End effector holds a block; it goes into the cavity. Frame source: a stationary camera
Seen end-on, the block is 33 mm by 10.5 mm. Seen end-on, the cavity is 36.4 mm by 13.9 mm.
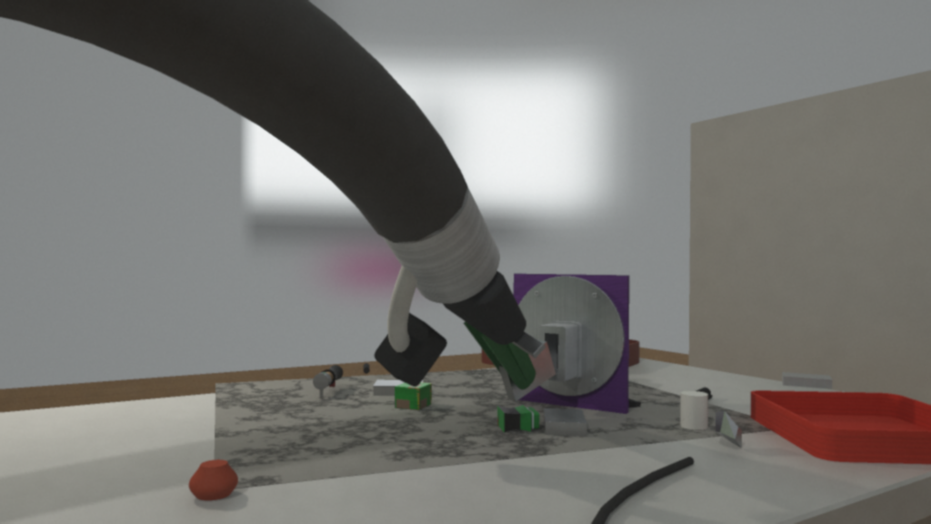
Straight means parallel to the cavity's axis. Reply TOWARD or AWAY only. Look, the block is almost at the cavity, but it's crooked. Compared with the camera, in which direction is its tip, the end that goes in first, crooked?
TOWARD

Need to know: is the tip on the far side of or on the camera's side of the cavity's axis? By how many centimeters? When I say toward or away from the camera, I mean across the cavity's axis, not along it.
far side, 0.10 cm

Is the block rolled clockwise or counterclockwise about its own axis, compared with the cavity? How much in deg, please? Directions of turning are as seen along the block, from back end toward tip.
counterclockwise, 2°

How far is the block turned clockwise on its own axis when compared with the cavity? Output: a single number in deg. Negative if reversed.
-2

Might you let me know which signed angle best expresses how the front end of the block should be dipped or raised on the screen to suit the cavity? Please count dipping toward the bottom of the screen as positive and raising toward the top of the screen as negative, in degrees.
+15°

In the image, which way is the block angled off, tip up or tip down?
Tip up

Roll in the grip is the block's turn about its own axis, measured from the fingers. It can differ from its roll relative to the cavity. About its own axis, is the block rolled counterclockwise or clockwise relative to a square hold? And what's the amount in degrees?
counterclockwise, 21°

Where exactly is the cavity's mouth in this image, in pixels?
(551, 353)

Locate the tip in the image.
(547, 357)

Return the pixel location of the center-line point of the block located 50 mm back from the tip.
(506, 383)

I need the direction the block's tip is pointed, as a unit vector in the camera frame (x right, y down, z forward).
[0.76, -0.38, 0.52]

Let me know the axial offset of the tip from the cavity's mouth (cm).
0.84 cm

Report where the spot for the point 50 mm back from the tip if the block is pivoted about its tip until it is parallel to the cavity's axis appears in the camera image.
(522, 363)

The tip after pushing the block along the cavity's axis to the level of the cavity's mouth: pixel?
(551, 355)

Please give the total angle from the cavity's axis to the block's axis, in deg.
33°
